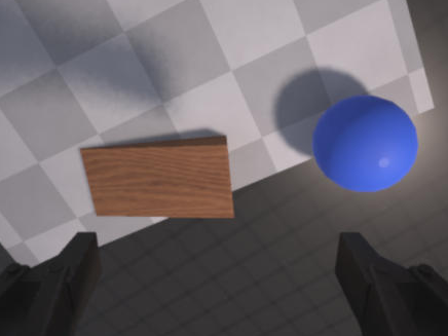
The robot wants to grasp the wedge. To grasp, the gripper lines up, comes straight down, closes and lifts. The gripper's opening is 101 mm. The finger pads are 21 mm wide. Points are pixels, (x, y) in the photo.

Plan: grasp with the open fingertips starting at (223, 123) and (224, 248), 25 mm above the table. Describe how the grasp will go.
The fingers miss it, and close on air.
